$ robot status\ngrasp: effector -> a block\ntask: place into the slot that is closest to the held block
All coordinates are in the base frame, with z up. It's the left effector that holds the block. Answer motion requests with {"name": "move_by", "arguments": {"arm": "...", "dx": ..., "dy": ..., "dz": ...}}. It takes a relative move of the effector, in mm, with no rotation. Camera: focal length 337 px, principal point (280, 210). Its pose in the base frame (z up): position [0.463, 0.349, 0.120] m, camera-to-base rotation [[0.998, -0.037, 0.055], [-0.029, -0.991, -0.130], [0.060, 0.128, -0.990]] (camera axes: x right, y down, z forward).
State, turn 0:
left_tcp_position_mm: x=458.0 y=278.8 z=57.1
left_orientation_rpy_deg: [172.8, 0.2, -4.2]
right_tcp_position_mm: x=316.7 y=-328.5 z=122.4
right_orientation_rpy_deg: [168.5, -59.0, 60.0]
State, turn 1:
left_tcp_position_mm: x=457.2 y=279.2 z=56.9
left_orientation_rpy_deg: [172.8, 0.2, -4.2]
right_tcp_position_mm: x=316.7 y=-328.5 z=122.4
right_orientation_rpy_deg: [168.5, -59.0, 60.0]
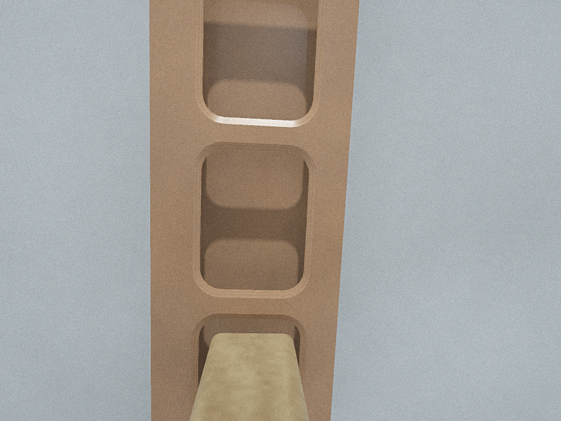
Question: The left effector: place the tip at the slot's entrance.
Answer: {"name": "move_by", "arguments": {"arm": "left", "dx": -0.9, "dy": 0.1, "dz": -1.5}}
